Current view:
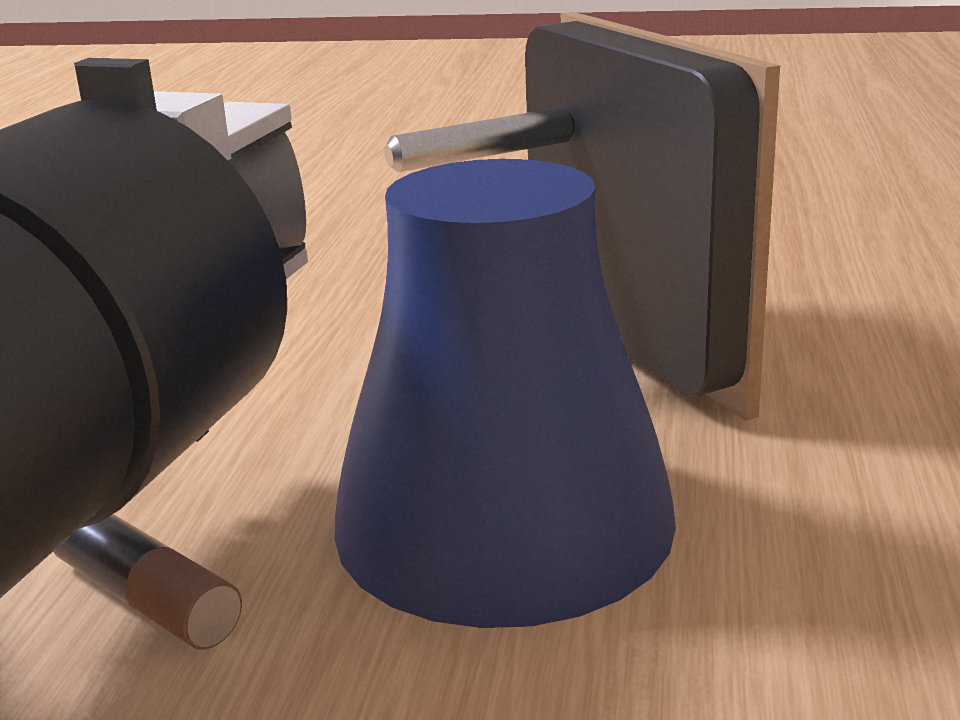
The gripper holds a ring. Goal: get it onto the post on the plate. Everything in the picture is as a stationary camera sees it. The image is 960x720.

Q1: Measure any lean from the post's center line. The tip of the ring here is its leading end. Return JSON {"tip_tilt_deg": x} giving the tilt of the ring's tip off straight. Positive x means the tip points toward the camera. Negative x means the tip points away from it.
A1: {"tip_tilt_deg": 3.3}
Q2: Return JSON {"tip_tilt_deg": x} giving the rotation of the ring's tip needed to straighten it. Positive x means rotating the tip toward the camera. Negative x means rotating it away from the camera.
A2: {"tip_tilt_deg": -3.3}
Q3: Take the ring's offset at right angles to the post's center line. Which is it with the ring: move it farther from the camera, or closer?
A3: Move it farther from the camera, 2.0 mm.
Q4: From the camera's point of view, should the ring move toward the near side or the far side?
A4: Toward the far side.
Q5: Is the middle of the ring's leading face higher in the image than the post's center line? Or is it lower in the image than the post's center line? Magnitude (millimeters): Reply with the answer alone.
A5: lower, 3.3 mm
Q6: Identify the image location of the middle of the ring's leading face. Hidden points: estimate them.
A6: (289, 186)
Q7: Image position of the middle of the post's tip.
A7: (388, 155)
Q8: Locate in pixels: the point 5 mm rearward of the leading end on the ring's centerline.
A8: (270, 189)
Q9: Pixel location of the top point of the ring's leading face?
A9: (278, 126)
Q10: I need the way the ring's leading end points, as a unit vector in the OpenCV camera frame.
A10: [0.92, -0.21, 0.33]
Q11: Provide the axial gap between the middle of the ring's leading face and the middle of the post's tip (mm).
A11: 28.8 mm
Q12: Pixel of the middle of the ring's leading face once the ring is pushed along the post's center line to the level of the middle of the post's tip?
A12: (393, 167)
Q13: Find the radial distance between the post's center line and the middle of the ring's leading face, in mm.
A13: 3.9 mm
